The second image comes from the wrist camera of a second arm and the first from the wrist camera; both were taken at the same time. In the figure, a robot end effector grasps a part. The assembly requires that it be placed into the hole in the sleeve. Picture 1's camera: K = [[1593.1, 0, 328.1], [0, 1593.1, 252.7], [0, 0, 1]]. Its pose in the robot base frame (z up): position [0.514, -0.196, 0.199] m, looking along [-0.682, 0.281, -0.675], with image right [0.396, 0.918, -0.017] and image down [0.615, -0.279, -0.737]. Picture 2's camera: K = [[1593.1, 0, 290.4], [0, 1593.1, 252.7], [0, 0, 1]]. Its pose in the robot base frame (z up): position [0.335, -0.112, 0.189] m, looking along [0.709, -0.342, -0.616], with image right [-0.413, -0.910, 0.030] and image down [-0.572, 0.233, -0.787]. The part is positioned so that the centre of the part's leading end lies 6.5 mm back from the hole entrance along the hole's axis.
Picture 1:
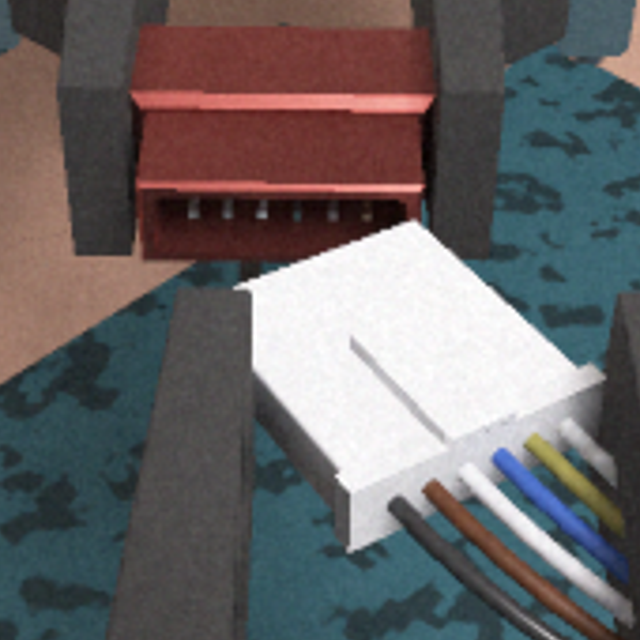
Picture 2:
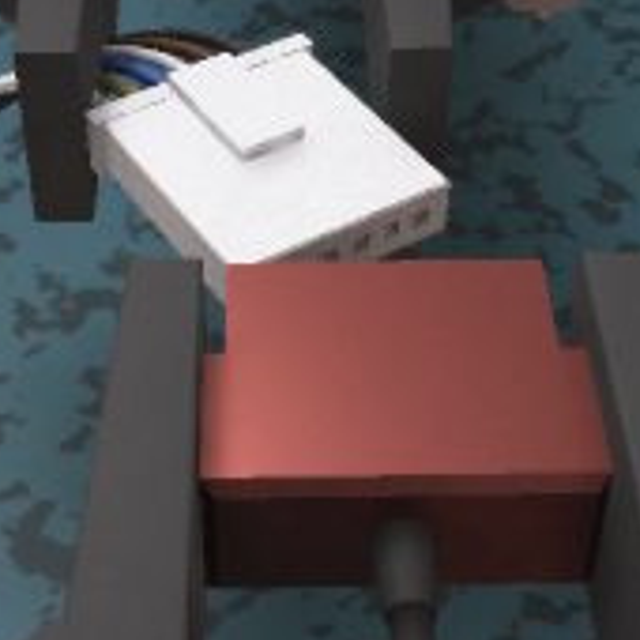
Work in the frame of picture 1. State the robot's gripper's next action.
Swing the part's back end 32° left and 2° away from the camera, pivoting on its leading end. Shift the part 2 mm left and 1 mm towards the camera. Then push it straight in.
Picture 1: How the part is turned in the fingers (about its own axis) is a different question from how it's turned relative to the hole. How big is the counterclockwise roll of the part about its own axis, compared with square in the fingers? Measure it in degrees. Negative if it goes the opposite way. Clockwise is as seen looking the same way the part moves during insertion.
0
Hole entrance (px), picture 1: (279, 226)
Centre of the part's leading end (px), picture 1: (308, 283)
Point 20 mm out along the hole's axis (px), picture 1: (273, 391)
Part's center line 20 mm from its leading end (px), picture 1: (448, 428)
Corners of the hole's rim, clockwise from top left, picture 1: (151, 197), (407, 200), (404, 255), (155, 252)
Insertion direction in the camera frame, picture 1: [0.00, -0.63, 0.78]
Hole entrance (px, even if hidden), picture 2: (381, 298)
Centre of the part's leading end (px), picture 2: (346, 250)
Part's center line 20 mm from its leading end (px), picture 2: (220, 122)
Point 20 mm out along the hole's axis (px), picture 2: (367, 142)
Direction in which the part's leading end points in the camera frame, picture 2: [0.54, 0.58, -0.61]
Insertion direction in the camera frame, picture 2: [0.02, 0.66, -0.75]
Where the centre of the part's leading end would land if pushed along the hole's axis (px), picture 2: (350, 305)
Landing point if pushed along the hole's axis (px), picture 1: (309, 234)
